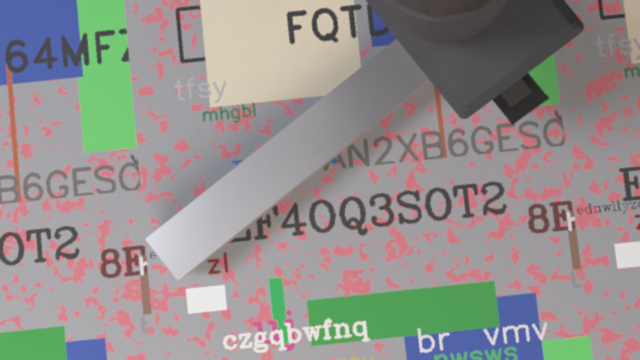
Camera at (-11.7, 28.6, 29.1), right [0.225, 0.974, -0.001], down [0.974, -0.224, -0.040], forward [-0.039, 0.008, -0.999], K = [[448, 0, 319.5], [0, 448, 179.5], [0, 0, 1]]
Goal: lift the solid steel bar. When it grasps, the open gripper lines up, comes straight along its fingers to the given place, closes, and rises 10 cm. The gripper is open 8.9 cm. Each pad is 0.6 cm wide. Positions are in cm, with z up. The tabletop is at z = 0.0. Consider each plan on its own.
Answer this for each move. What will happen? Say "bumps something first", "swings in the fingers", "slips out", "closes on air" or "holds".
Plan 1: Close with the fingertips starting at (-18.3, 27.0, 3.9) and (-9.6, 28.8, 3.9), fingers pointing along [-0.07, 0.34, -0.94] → closes on air
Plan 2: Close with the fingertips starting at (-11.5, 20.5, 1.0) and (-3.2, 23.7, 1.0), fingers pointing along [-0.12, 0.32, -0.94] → bumps something first
